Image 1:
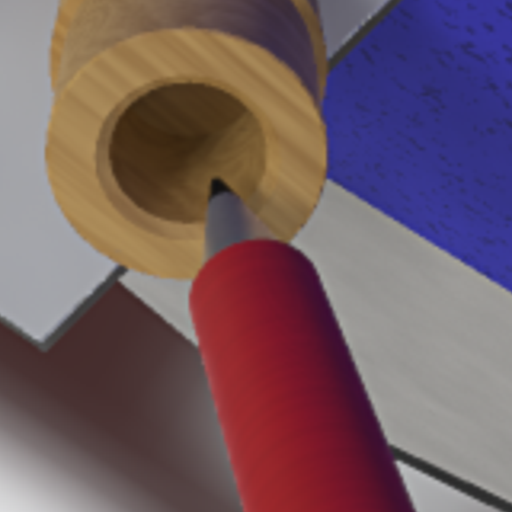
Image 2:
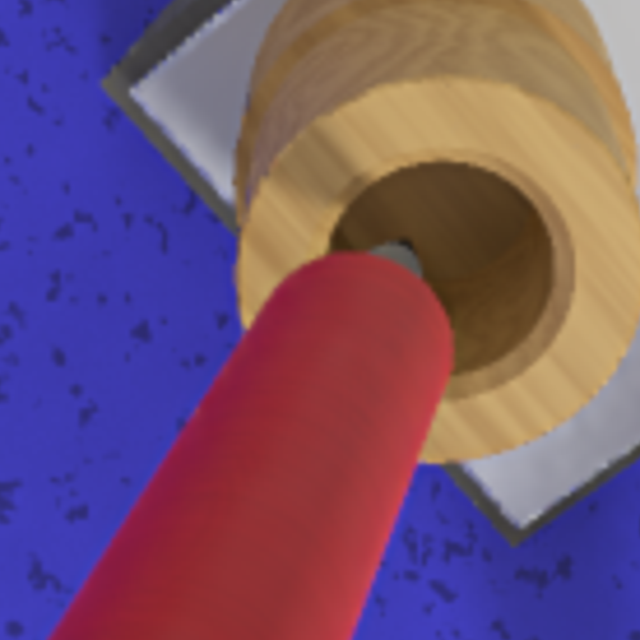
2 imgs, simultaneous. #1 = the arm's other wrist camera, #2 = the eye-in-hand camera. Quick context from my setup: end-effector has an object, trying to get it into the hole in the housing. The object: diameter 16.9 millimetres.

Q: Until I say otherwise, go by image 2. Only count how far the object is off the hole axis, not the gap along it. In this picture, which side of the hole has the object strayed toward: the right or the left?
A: It has strayed toward the left.
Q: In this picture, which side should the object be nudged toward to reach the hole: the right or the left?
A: It should be nudged toward the right.
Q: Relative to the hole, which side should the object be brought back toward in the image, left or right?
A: Right
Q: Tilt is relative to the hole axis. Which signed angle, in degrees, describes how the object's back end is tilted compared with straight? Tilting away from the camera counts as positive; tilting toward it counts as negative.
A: -3°
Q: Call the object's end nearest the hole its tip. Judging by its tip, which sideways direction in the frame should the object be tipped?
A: Left
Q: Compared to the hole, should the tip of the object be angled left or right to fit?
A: Left.
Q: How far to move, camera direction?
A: 3.7 mm away from the camera.
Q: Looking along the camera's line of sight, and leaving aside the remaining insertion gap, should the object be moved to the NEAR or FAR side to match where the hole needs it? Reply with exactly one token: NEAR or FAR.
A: FAR
